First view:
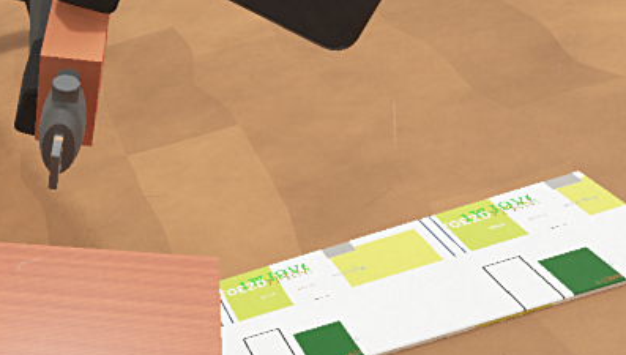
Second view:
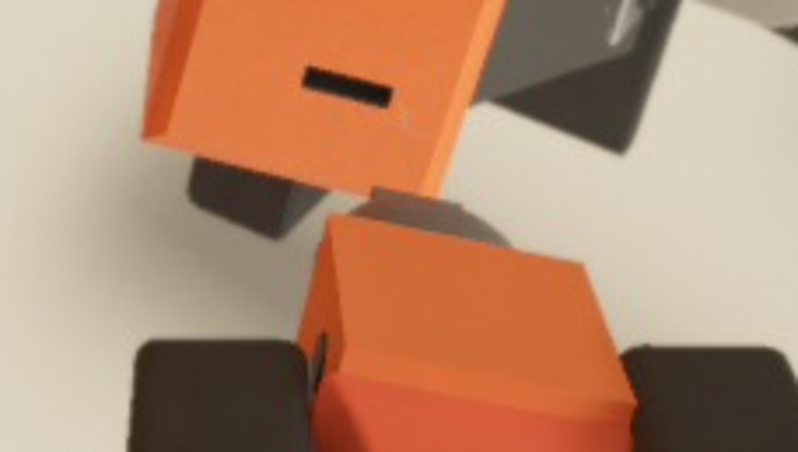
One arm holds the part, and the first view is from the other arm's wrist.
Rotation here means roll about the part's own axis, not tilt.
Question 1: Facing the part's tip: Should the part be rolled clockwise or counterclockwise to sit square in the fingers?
clockwise
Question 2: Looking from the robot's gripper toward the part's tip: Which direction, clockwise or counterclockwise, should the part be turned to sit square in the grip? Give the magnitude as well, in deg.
counterclockwise, 12 deg
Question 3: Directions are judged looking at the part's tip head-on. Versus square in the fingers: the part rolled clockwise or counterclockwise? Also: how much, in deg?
counterclockwise, 12 deg
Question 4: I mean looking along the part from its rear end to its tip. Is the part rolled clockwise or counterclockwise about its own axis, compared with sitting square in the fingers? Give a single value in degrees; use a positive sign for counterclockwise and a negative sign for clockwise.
-12
